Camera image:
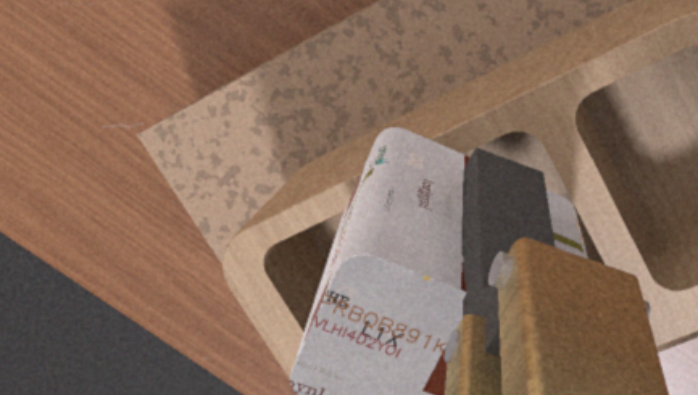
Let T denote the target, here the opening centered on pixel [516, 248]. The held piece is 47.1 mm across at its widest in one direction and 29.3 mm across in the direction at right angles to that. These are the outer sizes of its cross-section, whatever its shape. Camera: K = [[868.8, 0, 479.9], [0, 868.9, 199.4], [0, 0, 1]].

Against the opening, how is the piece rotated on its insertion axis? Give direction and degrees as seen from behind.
Anticlockwise 37°
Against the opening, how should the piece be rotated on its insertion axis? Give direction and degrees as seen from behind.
Clockwise 37°
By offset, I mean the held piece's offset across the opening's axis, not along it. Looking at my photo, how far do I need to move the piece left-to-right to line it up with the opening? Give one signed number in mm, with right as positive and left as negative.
+14.5 mm
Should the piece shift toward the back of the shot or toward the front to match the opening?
Toward the back
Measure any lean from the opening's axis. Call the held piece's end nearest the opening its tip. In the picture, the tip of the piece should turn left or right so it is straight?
right
